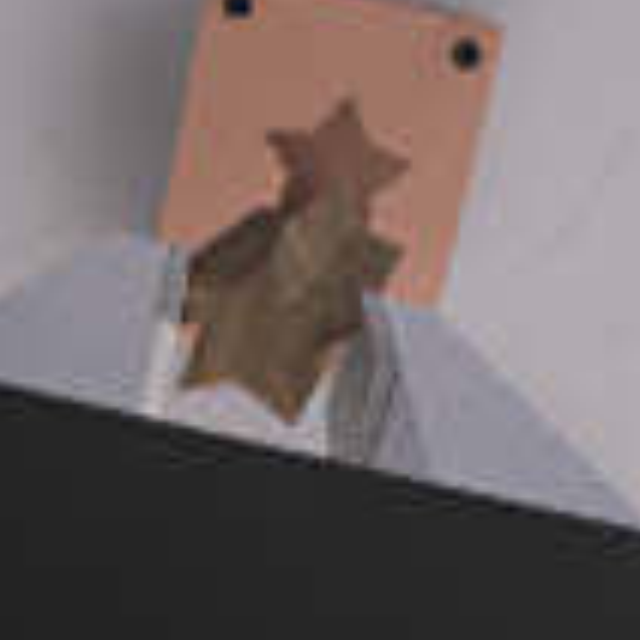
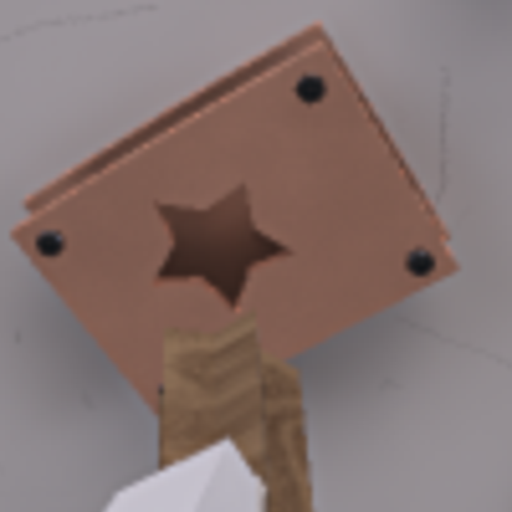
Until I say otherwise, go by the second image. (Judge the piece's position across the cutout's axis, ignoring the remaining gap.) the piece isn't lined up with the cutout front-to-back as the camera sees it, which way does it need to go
back, away from the camera

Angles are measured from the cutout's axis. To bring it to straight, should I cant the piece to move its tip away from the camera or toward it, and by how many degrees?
Tip away from the camera, 7.8°

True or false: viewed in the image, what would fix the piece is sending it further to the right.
False

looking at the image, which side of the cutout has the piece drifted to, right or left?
right
